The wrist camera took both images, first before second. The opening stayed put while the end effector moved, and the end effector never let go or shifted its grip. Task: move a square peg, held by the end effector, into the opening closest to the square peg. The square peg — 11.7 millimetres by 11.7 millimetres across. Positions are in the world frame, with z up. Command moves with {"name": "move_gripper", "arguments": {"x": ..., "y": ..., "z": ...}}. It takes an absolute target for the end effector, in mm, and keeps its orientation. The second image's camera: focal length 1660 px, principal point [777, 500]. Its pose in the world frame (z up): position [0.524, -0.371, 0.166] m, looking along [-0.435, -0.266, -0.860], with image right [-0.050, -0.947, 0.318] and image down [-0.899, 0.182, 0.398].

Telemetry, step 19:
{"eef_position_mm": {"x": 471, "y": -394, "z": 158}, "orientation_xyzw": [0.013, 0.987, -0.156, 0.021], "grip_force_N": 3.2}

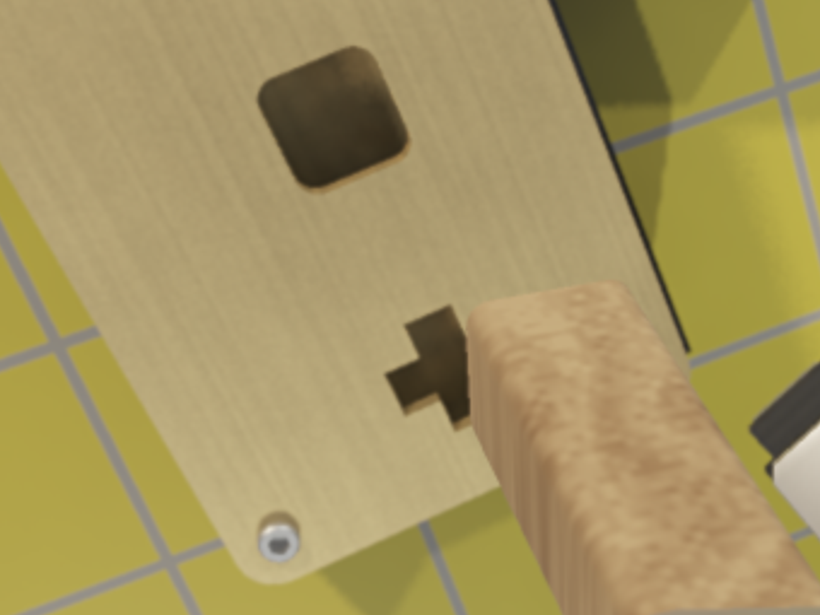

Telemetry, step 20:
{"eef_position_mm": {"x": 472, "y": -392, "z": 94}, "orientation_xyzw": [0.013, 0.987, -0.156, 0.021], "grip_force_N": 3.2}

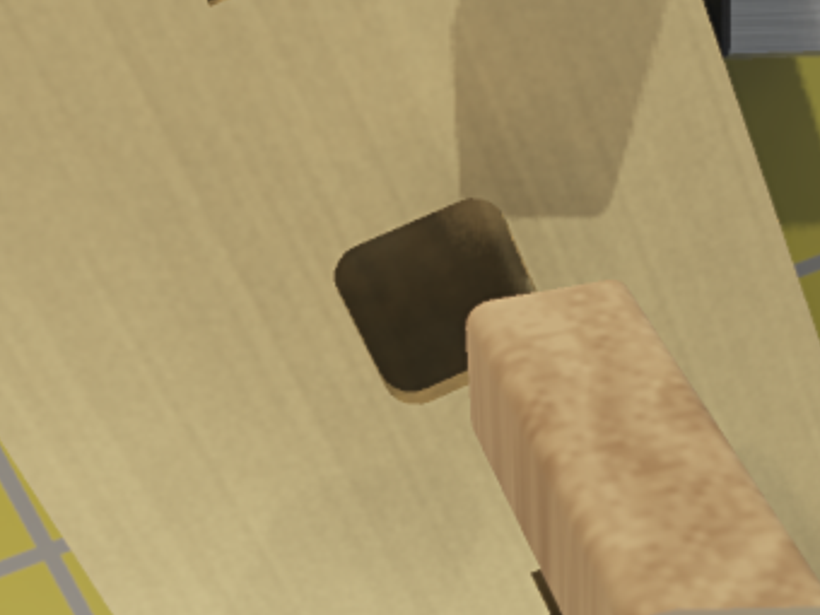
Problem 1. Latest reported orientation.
[0.013, 0.987, -0.156, 0.021]

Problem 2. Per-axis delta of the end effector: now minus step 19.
{"x": 1, "y": 2, "z": -64}
